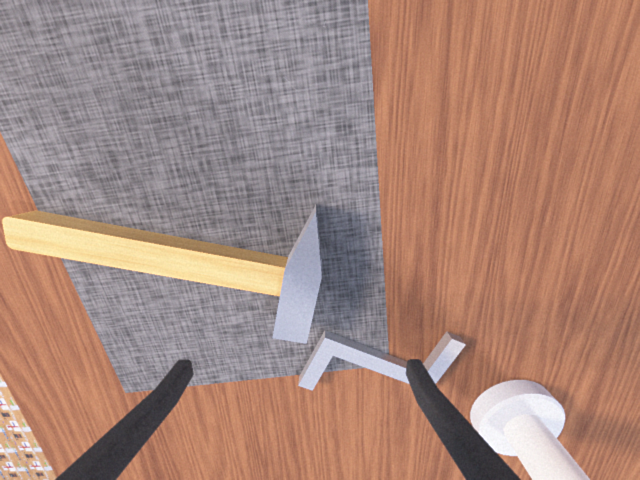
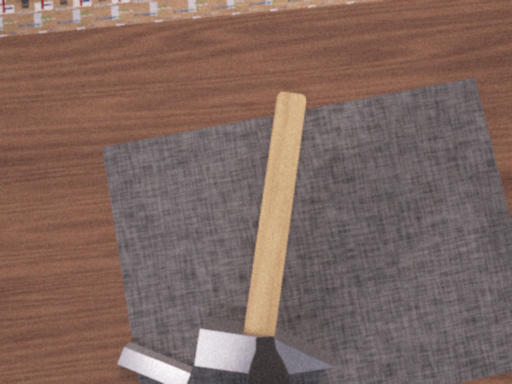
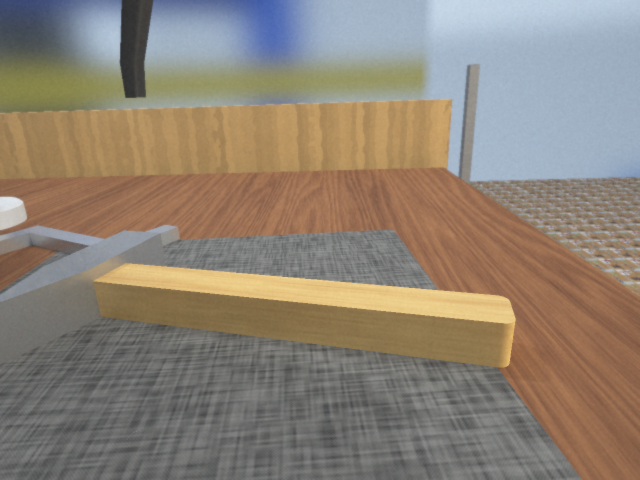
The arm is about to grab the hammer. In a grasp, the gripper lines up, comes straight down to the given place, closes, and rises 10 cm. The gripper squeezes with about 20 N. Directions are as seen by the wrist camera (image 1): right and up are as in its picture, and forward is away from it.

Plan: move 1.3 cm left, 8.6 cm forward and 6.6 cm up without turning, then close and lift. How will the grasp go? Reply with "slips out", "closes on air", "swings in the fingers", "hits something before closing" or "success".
swings in the fingers
